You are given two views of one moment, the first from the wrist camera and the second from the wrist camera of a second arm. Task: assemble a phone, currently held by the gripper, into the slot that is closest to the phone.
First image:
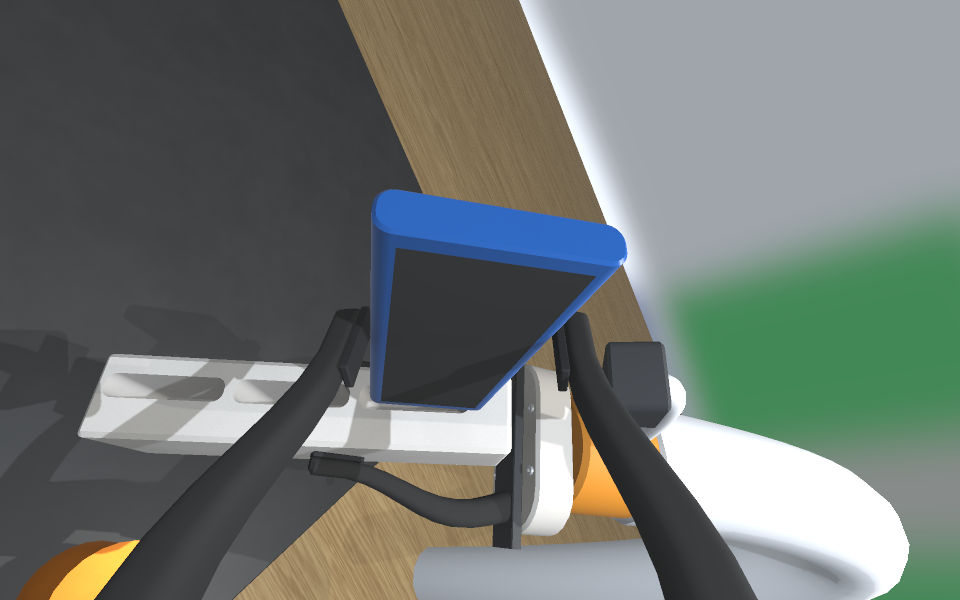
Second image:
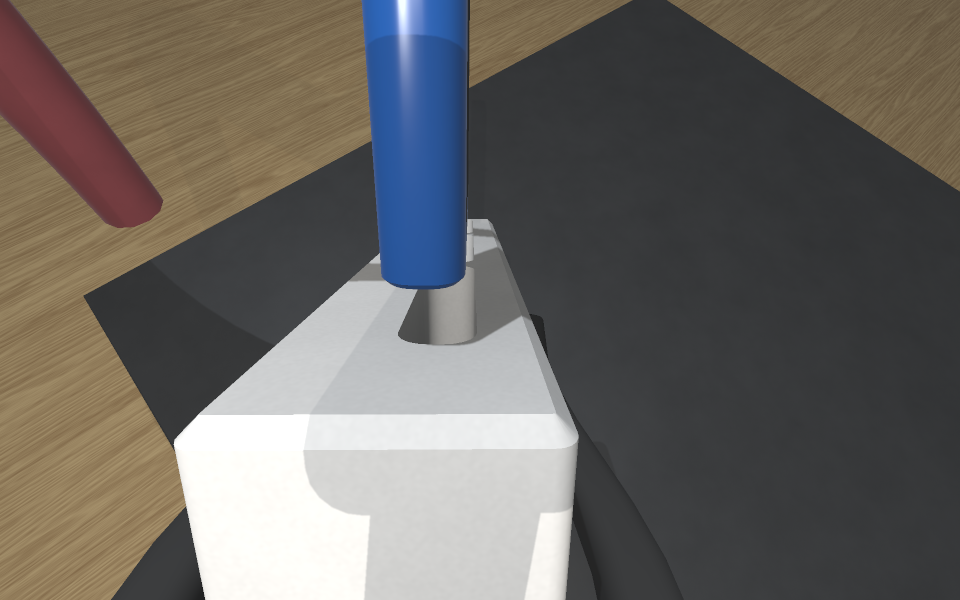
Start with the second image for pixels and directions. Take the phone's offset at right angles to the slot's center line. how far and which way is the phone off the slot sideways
1.5 mm left

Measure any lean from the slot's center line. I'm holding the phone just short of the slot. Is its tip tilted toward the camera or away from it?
Away from the camera.

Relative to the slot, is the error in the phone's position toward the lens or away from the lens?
Toward the lens

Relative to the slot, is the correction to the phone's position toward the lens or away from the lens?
Away from the lens
